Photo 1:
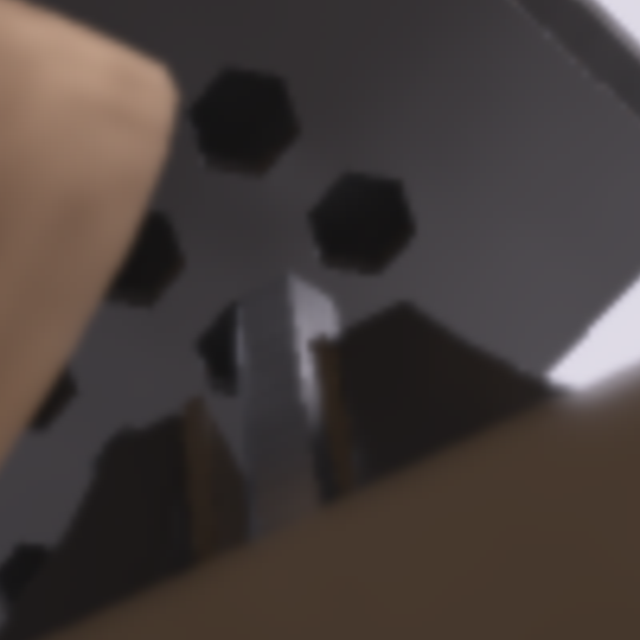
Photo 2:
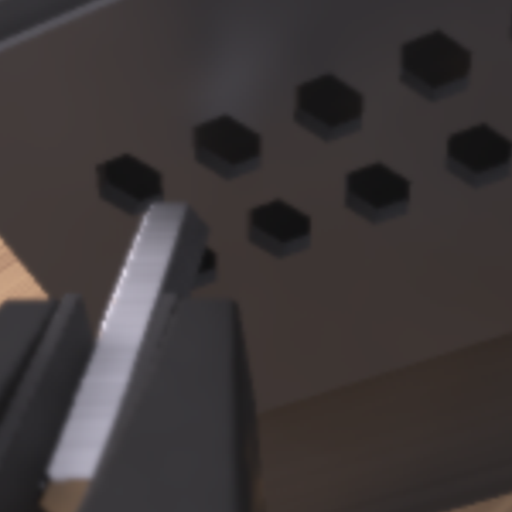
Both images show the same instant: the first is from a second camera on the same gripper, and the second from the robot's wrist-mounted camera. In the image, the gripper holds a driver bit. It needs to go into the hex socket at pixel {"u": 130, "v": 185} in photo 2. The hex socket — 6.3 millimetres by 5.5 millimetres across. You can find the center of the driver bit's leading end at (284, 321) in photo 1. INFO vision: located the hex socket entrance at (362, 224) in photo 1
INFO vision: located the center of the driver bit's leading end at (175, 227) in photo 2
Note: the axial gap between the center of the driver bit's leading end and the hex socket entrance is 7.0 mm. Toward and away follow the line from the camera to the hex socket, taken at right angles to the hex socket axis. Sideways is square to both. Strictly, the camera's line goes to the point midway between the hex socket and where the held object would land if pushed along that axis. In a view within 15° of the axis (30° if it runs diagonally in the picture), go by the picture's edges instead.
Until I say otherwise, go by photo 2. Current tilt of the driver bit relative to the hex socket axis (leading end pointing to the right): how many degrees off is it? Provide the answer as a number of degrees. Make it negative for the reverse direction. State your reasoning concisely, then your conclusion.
Leading end at (175, 227)
20 mm back along its center line: (119, 391)
If it were straight, that would be at (105, 391)
The difference has a component of 12.4 px to the right
At about 15.6 px/mm, that's 12.4 / 15.6 = 0.8 mm
Its rear end leans asin(0.8 / 20) = 2° that way, so its leading end points to the left
Final answer: -2
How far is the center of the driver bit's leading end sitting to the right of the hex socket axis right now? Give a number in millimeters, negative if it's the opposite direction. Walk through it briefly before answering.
Leading end at (175, 227), hex socket at (130, 185)
Gap along the axis ≈ 7.0 mm
Pushed straight in, it lands at (195, 181)
Its miss has a component of 57.6 px to the right
Scale that way ≈ 12.44 px/mm
Offset = 57.6 / 12.44 = 4.6 mm
Final answer: 4.6
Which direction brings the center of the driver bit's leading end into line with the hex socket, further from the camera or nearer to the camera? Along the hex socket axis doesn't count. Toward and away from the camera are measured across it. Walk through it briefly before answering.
Photo 2: leading end at (175, 227), hex socket at (130, 185)
Photo 1: leading end at (284, 321), hex socket at (362, 224)
Let g be the gap along the axis, d the offset away from photo 2's camera, and s the offset to the right in photo 2
s ≈ 4.6 mm
In photo 2 it looks 1.4 mm out along the axis: 0.58 g + 0.81 d - 0.03 s = 1.4
In photo 1 it looks 3.2 mm out along the axis: 0.33 g - 0.86 d - 0.4 s = 3.2
Solving: g = 7.1 mm, d = -3.2 mm
Final answer: Further
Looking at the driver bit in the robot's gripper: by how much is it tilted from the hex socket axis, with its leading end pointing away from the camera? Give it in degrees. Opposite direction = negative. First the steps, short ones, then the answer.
Leading end at (175, 227)
20 mm back along its center line: (119, 391)
If it were straight, that would be at (105, 391)
The difference has a component of 5.2 px nearer to the camera
At about 10.88 px/mm, that's 5.2 / 10.88 = 0.5 mm
Its rear end leans asin(0.5 / 20) = 1° that way, so its leading end points further from the camera
Final answer: 1
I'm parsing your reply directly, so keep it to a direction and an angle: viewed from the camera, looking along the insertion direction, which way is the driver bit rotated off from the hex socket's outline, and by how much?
clockwise 23°
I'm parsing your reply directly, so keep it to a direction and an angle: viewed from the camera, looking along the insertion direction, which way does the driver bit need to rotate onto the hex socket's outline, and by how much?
counterclockwise 23°
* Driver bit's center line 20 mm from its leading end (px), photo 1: (303, 485)
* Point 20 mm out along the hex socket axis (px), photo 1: (410, 357)
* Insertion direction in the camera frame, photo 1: [-0.05, -0.54, 0.84]
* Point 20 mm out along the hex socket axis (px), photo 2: (56, 330)
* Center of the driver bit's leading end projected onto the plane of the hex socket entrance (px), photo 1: (273, 276)
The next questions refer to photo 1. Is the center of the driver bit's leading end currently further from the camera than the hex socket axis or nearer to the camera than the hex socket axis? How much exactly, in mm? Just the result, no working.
Further, 1.3 mm
